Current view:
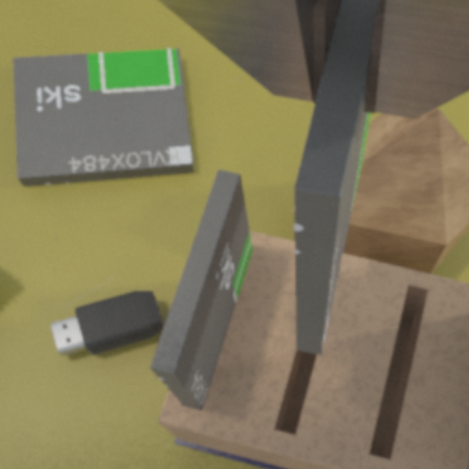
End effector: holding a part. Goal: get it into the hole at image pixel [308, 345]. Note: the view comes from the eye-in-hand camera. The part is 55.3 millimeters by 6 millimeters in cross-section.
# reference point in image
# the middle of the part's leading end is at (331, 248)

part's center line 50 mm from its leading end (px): (347, 106)
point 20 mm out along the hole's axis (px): (309, 323)
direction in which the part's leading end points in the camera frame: [-0.01, 0.26, 0.96]
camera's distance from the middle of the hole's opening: 18.2 cm
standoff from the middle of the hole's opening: 40.5 mm
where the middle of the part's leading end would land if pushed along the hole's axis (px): (324, 309)

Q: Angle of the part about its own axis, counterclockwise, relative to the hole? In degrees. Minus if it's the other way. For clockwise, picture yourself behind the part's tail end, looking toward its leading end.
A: 3

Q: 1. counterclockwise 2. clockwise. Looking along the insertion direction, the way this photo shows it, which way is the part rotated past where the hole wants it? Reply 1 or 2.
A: 1

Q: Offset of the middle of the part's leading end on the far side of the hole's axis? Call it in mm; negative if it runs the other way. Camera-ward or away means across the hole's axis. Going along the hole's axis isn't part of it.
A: 12.4

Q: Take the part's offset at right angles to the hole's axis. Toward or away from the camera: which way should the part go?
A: Toward the camera

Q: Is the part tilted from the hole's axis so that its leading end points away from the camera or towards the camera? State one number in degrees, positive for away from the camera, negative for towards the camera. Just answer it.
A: 0
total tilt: 0°
